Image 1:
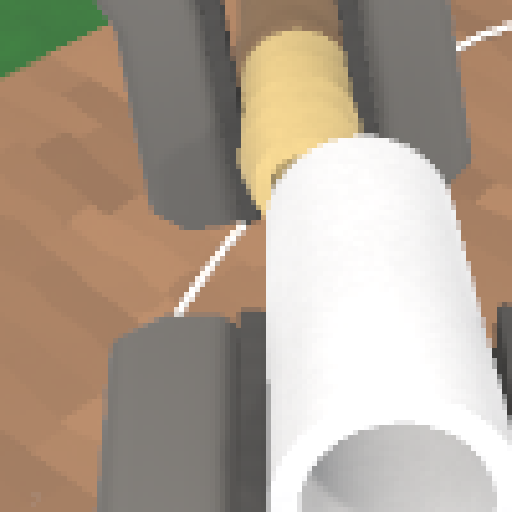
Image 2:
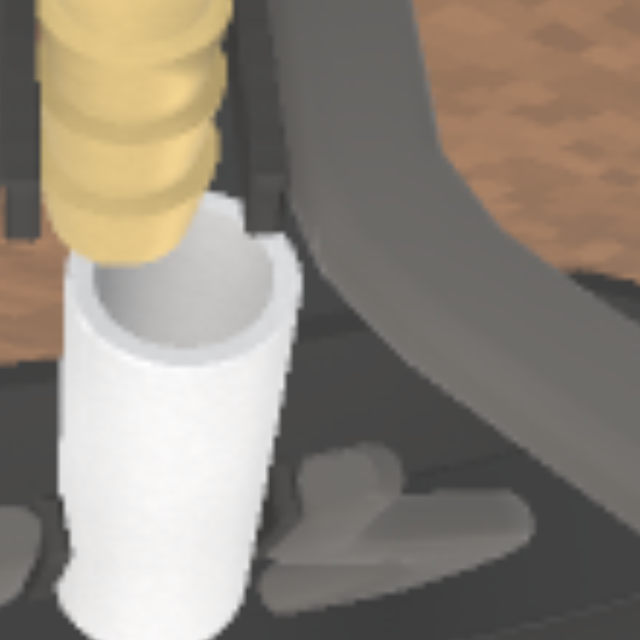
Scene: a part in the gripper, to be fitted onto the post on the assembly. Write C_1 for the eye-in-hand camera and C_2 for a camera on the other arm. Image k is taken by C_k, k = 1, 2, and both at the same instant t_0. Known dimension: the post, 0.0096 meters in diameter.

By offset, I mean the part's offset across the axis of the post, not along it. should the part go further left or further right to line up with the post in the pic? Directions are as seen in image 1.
further left
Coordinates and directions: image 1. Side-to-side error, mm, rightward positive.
4 mm
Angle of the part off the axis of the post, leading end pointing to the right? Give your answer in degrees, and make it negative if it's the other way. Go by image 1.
0
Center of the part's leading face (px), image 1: (360, 221)
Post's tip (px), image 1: (303, 185)
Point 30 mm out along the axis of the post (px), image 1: (314, 375)
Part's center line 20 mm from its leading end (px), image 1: (377, 351)
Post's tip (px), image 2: (120, 210)
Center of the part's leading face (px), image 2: (184, 275)
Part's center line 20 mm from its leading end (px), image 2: (164, 451)
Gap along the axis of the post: 7 mm
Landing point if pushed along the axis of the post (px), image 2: (191, 200)
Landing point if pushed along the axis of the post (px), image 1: (355, 183)
